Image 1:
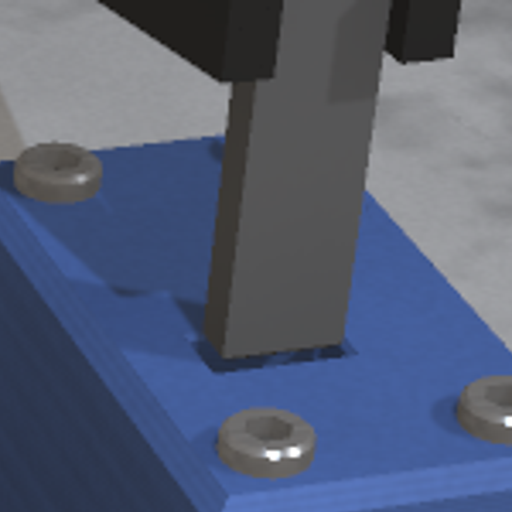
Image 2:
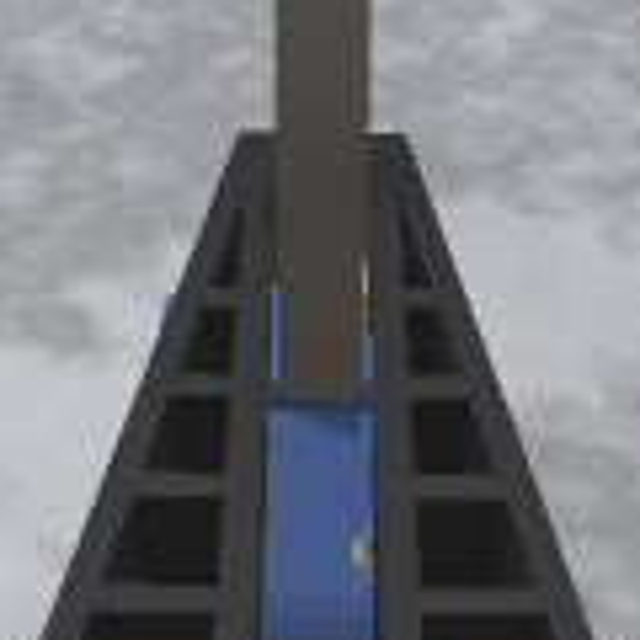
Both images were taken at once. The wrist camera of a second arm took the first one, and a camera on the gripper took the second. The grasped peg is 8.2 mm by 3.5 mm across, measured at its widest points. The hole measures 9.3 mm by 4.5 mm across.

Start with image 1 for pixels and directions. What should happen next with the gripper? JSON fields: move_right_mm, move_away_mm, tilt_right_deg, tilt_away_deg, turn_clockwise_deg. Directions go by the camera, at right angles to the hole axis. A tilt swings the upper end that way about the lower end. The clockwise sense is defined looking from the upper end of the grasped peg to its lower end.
{"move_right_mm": -0.1, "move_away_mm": 0.2, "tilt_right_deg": 0, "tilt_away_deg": 0, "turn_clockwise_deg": 0}
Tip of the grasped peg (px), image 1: (271, 343)
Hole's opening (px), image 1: (270, 344)
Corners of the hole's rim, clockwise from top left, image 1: (189, 336), (323, 319), (351, 352), (216, 370)
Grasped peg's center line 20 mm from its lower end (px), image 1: (309, 53)
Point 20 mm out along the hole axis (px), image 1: (306, 54)
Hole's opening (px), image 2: (320, 394)
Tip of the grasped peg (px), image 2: (320, 391)
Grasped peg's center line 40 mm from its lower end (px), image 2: (323, 18)
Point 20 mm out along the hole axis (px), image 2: (322, 217)
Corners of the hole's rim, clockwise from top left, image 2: (271, 379), (368, 380), (369, 409), (270, 408)
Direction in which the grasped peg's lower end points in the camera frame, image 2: [0.00, 0.85, 0.53]
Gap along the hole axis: 0 mm
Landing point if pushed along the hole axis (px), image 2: (320, 393)
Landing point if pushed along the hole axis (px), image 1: (271, 346)
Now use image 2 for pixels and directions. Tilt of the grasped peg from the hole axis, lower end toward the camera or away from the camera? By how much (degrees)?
0°
